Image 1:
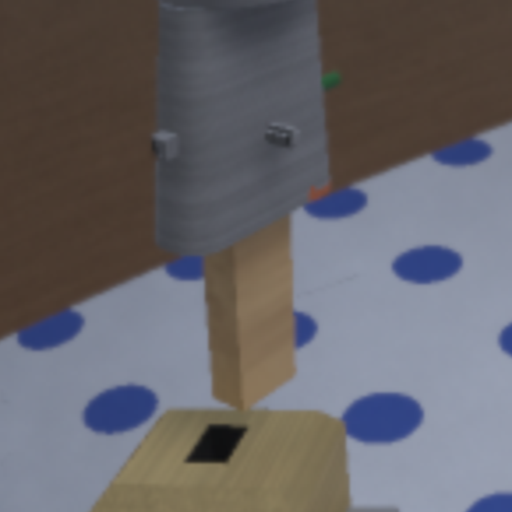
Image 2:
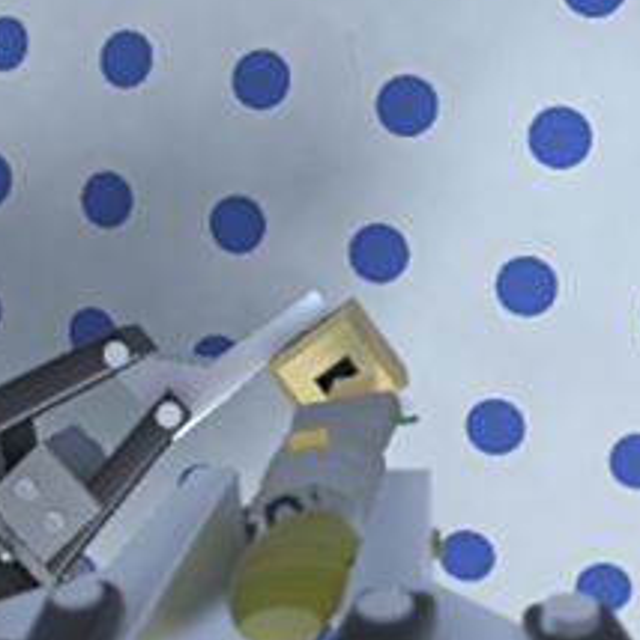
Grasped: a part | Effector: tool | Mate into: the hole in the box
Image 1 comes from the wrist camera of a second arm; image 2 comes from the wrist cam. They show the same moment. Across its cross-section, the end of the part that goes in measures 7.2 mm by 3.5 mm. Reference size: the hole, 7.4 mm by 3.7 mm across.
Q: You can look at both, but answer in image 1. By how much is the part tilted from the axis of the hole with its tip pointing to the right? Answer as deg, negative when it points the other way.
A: -1.8

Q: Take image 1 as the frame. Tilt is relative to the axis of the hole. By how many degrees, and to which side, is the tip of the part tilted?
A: 1.8° to the left

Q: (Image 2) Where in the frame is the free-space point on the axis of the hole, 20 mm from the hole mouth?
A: [330, 391]

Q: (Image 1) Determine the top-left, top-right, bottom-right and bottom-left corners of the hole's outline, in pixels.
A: [209, 425], [248, 426], [225, 463], [185, 462]

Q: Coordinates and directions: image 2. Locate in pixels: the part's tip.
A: [356, 385]

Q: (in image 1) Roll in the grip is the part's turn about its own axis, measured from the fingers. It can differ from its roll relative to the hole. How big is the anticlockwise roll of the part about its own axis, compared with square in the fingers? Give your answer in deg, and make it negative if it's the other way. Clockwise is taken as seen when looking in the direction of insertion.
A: 8.7

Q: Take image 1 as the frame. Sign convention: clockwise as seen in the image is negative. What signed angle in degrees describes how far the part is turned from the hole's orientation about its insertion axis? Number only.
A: -25.6

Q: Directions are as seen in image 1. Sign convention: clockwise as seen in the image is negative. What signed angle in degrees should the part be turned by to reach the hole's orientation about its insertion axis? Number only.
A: 25.6

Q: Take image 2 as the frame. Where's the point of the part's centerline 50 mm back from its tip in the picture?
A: [322, 491]

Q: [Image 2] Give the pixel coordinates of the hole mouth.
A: [336, 375]

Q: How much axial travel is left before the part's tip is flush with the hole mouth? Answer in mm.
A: 4.3 mm

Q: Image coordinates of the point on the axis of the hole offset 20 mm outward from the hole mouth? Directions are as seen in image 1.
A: [193, 224]

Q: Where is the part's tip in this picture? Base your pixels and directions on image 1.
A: [255, 388]

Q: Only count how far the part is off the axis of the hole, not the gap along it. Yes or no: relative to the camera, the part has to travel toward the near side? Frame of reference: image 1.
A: Yes

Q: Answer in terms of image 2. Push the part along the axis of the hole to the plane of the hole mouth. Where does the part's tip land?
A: [357, 382]

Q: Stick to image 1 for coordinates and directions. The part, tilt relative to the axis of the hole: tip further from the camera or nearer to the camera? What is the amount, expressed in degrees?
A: Further, 9.1°

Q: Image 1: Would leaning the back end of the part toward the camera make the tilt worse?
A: Yes

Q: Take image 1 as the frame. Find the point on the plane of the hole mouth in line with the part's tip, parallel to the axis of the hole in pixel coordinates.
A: [259, 432]

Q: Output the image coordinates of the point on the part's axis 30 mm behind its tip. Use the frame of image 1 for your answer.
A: [240, 58]

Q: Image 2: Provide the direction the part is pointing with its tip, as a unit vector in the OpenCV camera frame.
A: [-0.04, -0.36, 0.93]

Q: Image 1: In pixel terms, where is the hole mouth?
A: [217, 443]

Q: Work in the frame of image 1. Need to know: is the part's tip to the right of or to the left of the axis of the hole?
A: Right

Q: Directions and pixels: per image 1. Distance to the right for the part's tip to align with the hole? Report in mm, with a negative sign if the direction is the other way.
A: -3.8

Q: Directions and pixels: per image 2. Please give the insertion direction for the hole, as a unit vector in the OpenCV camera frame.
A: [-0.11, -0.22, 0.97]

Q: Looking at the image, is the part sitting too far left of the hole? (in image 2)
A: No

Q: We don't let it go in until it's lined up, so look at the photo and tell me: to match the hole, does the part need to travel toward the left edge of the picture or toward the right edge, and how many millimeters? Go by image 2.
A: Toward the left edge, 3.8 mm
